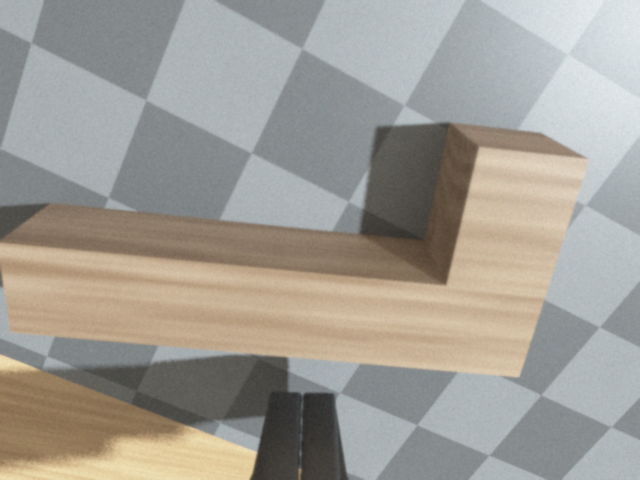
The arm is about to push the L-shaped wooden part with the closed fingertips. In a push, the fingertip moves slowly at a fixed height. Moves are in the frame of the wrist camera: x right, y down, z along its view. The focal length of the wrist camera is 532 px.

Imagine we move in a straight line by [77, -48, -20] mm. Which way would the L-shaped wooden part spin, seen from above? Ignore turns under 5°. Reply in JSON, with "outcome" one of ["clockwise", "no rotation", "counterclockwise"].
{"outcome": "counterclockwise"}

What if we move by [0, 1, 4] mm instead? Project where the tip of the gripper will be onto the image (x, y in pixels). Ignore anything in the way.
[301, 423]

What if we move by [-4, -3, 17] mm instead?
[290, 394]
